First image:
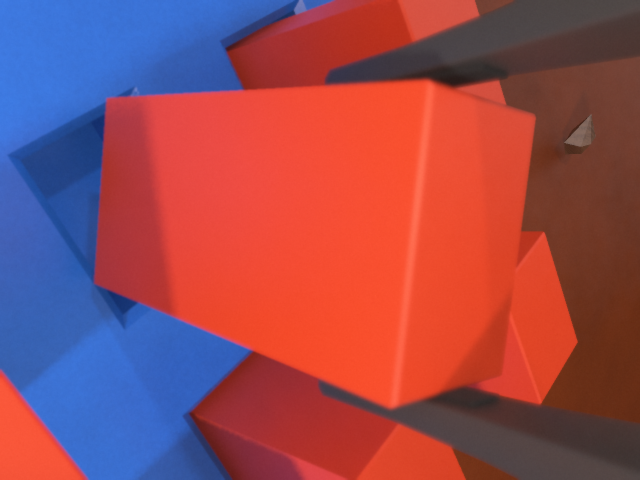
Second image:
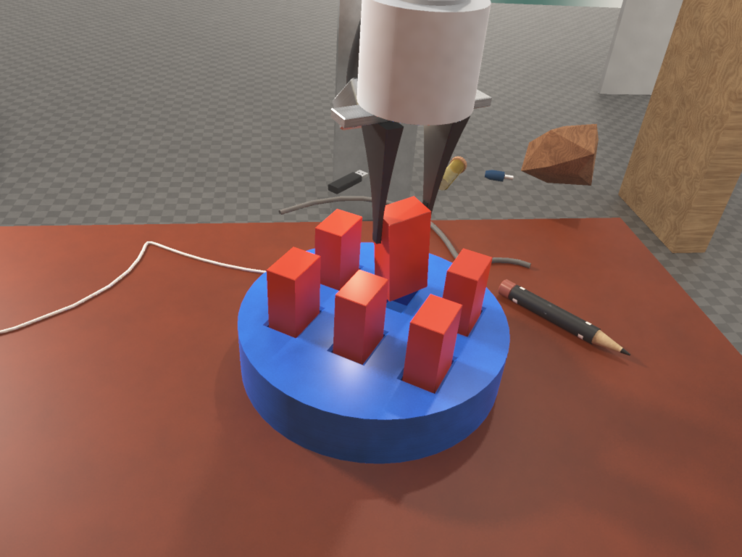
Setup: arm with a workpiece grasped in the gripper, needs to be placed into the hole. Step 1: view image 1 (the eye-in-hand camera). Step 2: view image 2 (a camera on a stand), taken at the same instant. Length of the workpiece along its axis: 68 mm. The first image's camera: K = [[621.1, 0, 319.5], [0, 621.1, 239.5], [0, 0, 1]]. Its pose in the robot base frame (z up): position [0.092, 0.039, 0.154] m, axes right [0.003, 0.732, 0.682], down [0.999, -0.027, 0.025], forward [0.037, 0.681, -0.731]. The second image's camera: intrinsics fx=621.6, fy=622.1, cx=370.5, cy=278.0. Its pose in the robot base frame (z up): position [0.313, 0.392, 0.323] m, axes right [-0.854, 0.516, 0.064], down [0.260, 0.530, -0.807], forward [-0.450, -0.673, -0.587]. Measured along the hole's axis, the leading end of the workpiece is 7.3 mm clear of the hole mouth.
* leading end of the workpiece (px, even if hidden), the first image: (154, 195)
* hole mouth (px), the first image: (130, 208)
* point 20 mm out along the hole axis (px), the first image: (183, 206)
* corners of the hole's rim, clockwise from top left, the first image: (24, 159), (132, 99), (214, 246), (127, 315)
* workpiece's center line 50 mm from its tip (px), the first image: (351, 228)
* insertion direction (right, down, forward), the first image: [-0.68, -0.02, 0.73]
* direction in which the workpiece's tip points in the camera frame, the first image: [-0.70, -0.14, 0.70]
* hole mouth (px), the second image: (396, 293)
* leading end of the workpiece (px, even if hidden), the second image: (400, 286)
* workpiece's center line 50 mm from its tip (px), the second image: (401, 231)
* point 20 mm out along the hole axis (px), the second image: (398, 272)
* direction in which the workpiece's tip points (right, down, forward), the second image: [0.02, 0.76, 0.65]
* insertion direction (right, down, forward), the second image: [-0.06, 0.81, 0.59]
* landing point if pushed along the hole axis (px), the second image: (400, 293)
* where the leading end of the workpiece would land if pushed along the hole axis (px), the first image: (136, 196)

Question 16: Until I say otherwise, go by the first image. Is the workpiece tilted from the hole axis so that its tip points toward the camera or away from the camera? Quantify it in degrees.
toward, 1 degree

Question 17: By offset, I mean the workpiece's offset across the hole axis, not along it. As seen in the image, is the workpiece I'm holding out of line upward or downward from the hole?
upward

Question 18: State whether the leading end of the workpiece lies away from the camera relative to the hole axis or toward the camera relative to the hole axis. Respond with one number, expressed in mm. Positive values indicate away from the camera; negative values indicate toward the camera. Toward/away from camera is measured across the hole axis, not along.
2

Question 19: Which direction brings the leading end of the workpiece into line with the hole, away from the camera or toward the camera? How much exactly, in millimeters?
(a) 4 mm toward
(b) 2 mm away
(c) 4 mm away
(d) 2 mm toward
d

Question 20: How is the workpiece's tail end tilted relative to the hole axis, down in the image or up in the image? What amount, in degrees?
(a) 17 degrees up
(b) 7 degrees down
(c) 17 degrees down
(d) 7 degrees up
b

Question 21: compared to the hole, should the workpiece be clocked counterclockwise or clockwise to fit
counterclockwise

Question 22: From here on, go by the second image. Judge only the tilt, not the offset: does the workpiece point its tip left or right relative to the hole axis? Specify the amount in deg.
right, 4 degrees

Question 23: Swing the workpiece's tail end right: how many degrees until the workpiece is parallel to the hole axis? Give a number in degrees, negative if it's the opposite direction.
4

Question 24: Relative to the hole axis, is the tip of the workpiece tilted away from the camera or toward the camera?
away

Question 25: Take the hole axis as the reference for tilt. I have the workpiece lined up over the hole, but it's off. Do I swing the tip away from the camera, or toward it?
Toward the camera.
